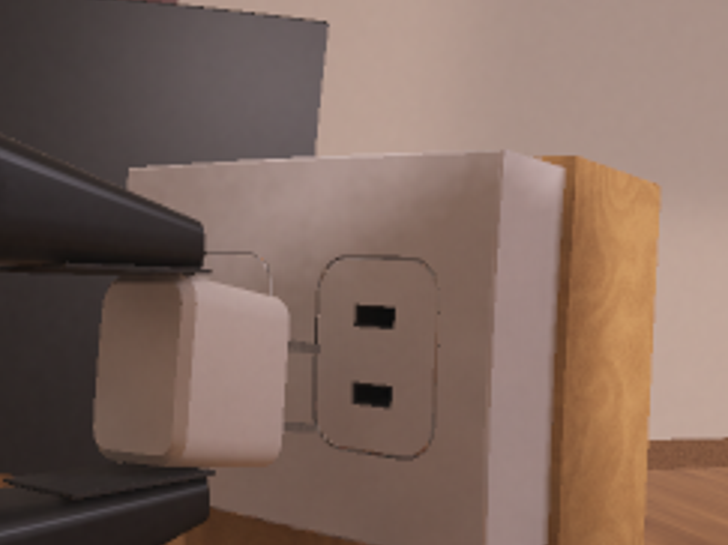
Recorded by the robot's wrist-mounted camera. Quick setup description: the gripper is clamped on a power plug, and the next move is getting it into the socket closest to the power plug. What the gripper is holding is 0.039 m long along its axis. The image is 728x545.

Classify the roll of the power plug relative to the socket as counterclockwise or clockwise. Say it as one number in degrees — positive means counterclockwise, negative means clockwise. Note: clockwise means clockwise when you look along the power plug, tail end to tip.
3

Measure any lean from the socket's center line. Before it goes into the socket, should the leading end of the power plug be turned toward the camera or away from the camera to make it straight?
toward

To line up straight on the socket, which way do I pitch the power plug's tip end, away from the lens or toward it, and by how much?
Toward the lens, 6°

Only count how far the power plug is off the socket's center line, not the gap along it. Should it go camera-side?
Yes.

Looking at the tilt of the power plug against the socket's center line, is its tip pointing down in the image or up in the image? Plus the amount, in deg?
6° down
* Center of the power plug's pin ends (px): (303, 388)
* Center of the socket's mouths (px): (372, 356)
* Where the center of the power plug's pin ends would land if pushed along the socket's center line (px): (327, 386)
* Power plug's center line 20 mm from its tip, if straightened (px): (215, 394)
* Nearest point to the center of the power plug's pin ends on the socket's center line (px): (349, 356)
